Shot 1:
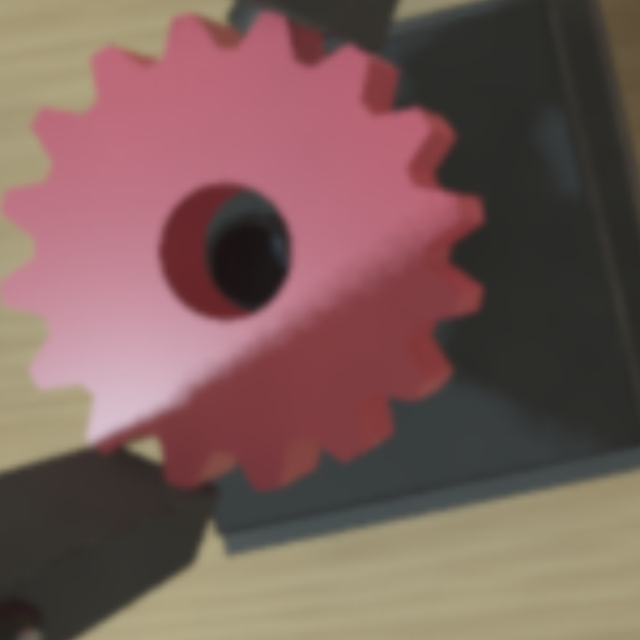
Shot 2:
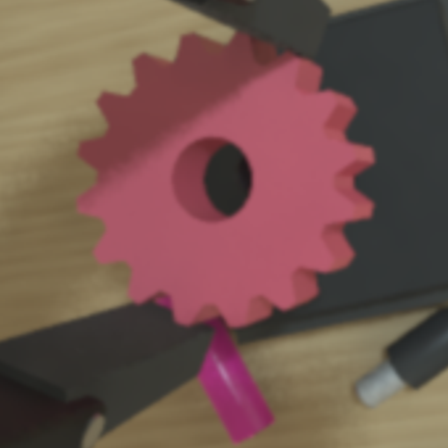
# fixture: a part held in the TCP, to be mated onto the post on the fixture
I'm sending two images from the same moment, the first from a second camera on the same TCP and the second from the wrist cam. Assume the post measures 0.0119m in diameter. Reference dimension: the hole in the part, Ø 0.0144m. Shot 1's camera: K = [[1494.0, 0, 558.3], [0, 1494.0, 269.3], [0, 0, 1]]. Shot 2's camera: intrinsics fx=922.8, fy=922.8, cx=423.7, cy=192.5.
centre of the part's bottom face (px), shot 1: [265, 250]
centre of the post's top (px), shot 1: [248, 263]
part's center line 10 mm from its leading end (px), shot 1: [235, 251]
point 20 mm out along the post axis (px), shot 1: [178, 265]
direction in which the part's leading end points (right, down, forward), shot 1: [0.12, -0.02, 0.99]
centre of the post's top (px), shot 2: [261, 172]
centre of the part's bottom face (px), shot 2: [240, 180]
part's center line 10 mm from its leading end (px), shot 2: [219, 179]
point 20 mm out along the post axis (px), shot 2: [222, 170]
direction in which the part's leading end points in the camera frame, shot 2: [0.17, 0.00, 0.99]
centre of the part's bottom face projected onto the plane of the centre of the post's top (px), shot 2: [246, 180]
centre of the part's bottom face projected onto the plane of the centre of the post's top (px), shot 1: [274, 250]
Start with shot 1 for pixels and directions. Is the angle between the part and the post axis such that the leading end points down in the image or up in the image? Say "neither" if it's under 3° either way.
neither
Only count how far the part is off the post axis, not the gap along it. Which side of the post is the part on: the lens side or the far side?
the lens side
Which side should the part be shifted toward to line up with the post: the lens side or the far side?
the far side
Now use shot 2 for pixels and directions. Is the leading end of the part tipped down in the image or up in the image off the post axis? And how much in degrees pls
down, 0.5°
